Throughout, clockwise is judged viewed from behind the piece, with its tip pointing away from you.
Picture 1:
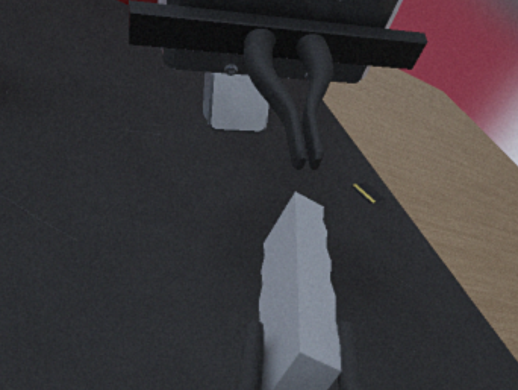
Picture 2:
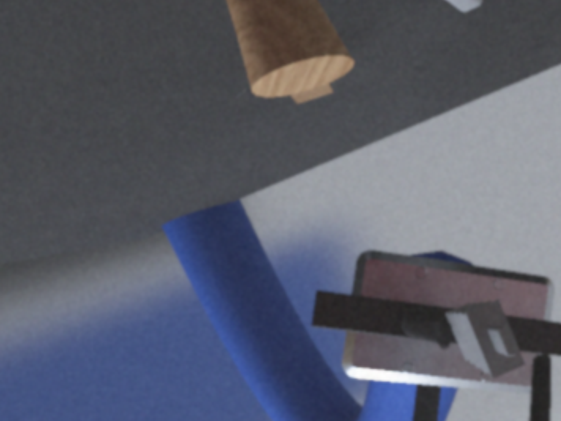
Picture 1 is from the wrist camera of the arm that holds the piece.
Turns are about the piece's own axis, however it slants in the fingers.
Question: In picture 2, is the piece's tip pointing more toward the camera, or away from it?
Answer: Toward
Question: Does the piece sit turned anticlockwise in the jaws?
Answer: No
